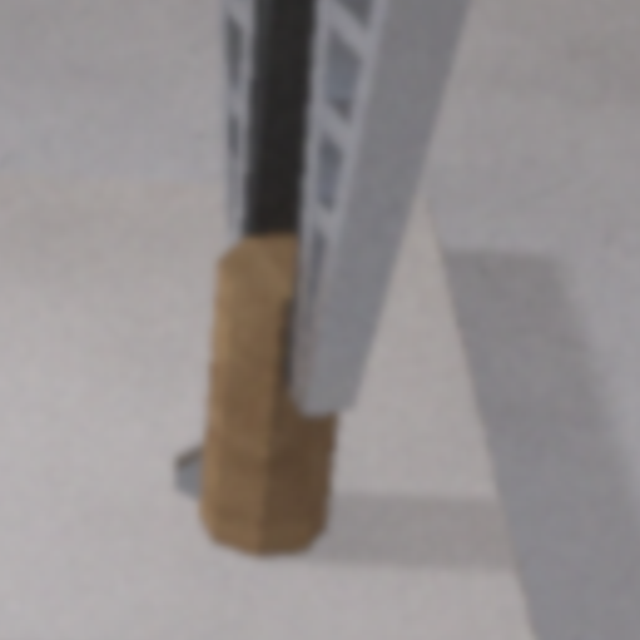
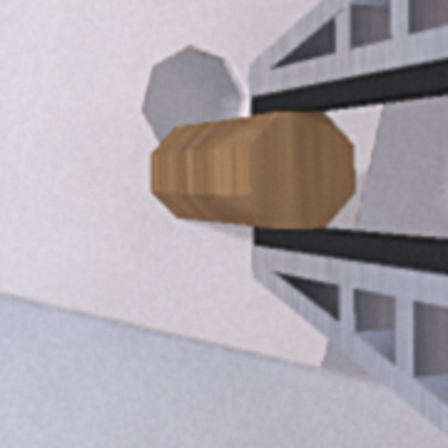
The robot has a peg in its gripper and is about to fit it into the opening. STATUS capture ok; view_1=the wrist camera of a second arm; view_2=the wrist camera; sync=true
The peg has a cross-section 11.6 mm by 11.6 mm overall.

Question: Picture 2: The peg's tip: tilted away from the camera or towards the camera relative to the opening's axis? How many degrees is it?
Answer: 0 deg
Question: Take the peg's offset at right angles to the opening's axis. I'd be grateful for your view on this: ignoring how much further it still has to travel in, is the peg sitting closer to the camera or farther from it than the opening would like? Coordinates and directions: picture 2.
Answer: closer
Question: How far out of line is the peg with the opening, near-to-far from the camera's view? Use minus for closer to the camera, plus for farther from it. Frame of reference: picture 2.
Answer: -1.5 mm
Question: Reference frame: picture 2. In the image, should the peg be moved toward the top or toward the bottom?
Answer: Top
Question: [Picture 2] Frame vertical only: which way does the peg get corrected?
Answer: Toward the top
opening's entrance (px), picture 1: (242, 474)
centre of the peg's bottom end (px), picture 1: (262, 522)
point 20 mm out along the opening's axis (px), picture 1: (257, 298)
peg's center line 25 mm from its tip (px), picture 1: (284, 294)
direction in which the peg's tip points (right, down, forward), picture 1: [-0.09, 0.85, 0.52]
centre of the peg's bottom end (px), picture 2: (193, 172)
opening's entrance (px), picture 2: (197, 103)
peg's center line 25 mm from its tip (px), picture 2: (289, 170)
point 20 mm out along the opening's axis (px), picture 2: (270, 89)
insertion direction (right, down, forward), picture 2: [-0.25, -0.01, 0.97]
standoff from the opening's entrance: 0.2 mm
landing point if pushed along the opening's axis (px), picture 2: (193, 172)
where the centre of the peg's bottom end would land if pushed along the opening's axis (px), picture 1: (262, 523)
